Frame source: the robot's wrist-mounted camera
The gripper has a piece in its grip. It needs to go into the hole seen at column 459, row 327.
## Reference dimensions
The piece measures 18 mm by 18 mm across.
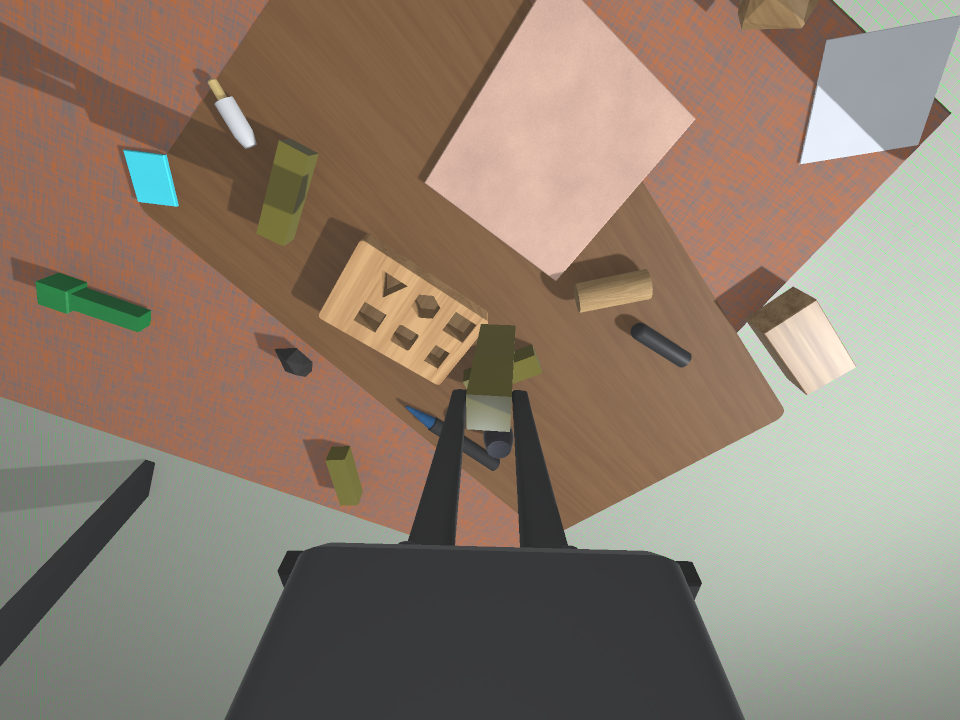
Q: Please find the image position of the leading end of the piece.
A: [497, 339]

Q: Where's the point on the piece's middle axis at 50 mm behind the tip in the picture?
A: [490, 396]

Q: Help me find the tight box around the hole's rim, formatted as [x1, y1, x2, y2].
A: [442, 312, 476, 342]

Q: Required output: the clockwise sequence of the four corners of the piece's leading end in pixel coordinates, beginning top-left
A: [480, 323], [515, 325], [514, 355], [480, 353]

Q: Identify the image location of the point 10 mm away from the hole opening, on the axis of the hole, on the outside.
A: [458, 333]

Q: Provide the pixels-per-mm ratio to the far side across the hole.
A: 1.2

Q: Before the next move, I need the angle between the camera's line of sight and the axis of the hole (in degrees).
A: 27°

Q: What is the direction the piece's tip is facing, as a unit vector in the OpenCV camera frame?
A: [0.10, -0.52, 0.85]

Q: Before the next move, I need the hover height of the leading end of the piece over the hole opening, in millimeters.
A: 83.1 mm

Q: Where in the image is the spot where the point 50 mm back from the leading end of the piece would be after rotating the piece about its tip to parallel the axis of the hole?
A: [502, 395]

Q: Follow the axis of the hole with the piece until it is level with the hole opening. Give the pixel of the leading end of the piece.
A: [493, 284]

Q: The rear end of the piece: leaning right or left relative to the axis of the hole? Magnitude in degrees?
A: left, 6°

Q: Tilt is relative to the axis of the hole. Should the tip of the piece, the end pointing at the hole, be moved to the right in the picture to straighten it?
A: No

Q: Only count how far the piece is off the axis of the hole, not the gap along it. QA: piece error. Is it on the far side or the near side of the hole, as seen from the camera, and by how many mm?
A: Near side, 34.8 mm

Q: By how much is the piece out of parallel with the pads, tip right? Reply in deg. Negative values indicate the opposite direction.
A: +4

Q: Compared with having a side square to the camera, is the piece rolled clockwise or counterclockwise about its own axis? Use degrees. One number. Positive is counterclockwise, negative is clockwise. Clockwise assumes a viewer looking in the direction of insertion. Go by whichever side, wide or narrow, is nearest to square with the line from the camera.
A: +5

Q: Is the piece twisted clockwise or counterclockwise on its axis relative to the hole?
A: counterclockwise

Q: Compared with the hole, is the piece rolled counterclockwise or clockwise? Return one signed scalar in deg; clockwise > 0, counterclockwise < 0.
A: -36

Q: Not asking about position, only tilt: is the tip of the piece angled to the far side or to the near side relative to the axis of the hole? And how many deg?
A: near side, 1°
